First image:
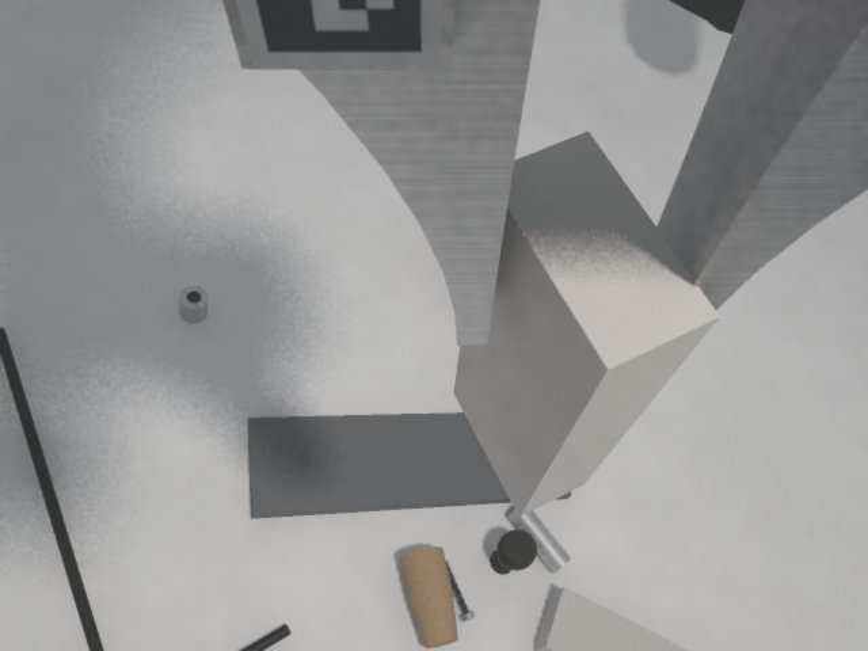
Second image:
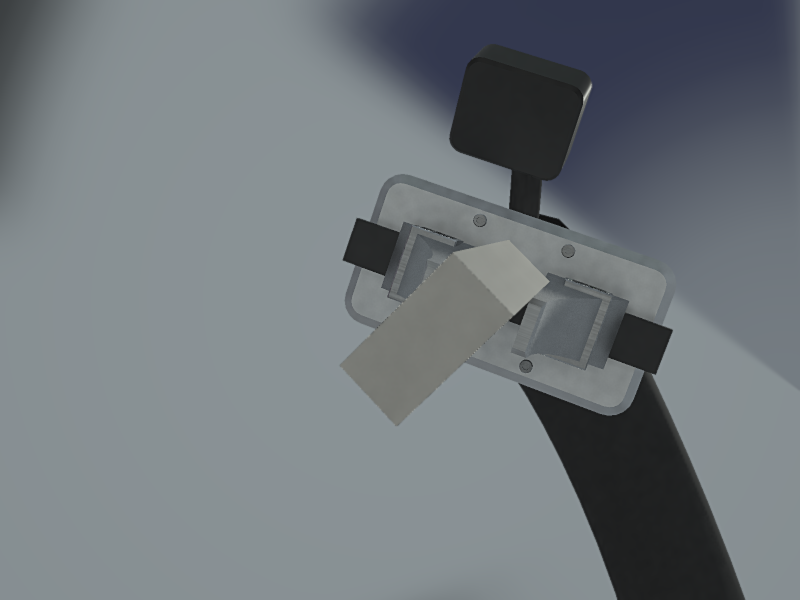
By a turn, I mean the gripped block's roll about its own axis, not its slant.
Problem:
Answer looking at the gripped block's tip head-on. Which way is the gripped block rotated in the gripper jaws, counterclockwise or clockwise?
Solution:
clockwise

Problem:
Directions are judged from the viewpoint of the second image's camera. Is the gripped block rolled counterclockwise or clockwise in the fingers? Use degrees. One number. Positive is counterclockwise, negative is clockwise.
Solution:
-26

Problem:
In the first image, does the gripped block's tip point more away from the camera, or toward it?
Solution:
away

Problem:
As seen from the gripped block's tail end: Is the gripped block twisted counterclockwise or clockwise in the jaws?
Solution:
counterclockwise

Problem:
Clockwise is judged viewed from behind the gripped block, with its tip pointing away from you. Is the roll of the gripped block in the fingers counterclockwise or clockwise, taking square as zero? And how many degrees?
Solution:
26° counterclockwise
